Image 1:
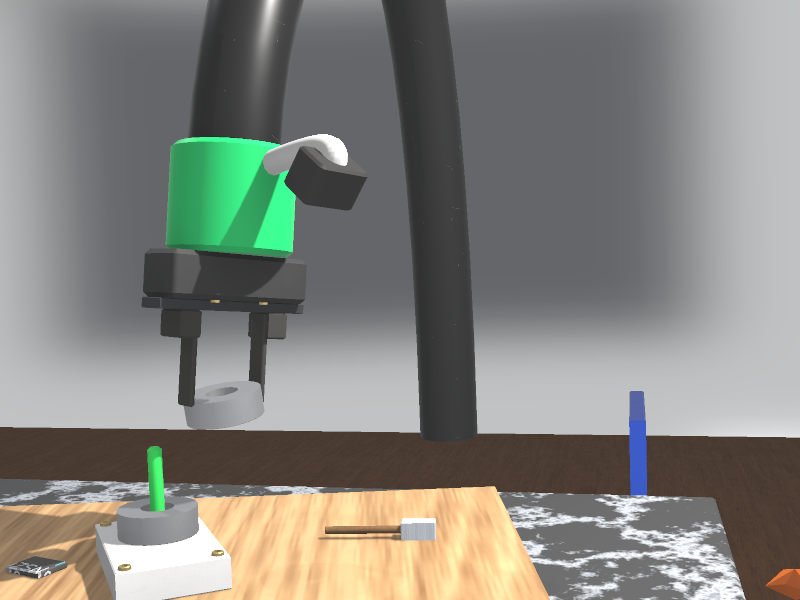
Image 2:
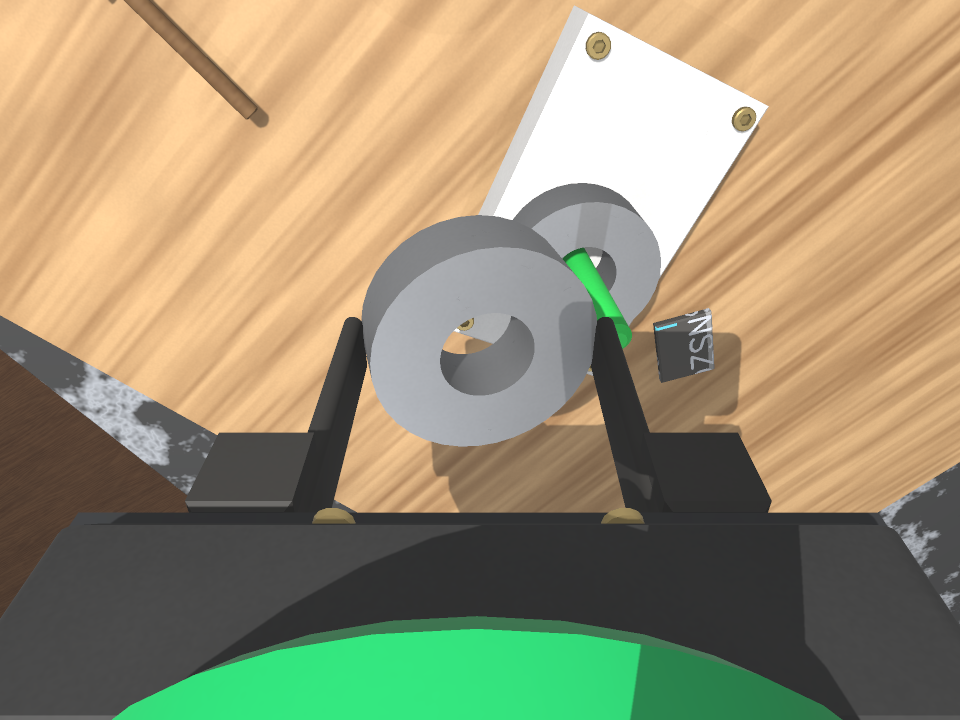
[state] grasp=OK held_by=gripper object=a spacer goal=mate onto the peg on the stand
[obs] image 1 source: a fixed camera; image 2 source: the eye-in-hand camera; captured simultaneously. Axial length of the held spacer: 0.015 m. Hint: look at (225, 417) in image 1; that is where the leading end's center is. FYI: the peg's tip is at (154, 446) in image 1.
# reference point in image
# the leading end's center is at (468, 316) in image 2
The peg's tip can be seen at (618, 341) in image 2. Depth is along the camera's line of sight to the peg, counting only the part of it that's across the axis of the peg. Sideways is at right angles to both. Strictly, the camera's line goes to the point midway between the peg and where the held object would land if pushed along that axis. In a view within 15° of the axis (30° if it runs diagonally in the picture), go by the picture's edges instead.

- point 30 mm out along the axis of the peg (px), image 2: (658, 419)
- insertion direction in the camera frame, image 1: [0.03, 1.00, 0.07]
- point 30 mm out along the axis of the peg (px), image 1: (151, 393)
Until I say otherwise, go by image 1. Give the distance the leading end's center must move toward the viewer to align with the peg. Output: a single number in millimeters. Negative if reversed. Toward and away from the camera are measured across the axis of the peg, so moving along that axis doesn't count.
+7.2
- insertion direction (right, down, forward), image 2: [-0.11, -0.56, 0.82]
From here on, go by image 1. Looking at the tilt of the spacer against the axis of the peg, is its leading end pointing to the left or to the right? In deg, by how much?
right, 7°
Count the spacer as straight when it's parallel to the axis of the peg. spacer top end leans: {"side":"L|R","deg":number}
{"side":"L","deg":7}
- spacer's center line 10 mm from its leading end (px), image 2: (481, 341)
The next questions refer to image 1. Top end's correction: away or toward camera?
away
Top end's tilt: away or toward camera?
toward
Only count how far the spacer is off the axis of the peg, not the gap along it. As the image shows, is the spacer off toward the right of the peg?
Yes
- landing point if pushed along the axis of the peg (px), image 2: (463, 288)
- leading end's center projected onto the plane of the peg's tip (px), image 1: (226, 438)
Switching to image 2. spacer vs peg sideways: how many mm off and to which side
29.2 mm, left
